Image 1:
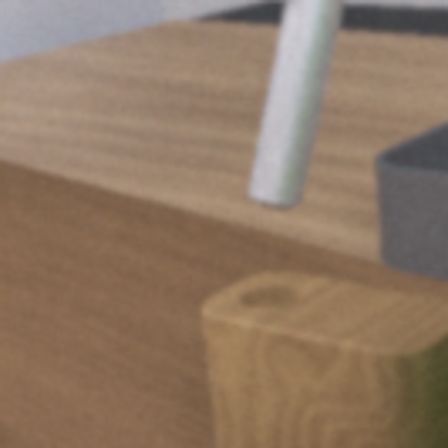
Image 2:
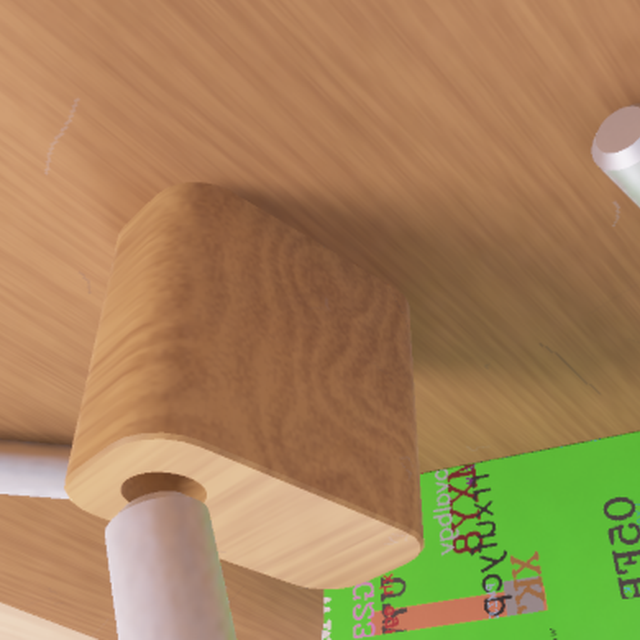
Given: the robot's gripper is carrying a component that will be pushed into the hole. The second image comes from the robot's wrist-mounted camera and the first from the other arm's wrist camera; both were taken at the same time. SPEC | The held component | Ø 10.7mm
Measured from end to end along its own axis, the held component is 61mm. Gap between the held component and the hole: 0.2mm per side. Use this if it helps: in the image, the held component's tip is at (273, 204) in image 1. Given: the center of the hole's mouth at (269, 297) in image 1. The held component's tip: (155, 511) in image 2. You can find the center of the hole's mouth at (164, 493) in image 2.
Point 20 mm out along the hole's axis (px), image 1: (259, 196)
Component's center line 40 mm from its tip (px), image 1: (314, 5)
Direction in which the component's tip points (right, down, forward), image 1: [-0.18, 0.94, 0.30]
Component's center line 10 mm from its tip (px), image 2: (171, 602)
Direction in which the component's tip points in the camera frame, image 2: [-0.28, -0.70, 0.65]
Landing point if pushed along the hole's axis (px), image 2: (169, 411)
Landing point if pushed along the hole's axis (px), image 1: (279, 261)

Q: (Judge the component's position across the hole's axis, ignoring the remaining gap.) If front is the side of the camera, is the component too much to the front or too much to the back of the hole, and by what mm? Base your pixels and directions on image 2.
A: Too much to the front, 19.7 mm.

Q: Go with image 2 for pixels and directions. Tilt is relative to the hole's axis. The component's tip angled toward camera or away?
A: away

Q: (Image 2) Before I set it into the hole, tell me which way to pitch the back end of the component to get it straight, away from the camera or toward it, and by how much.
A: Away from the camera by 4°

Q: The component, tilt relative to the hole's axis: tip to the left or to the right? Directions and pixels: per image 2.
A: Left
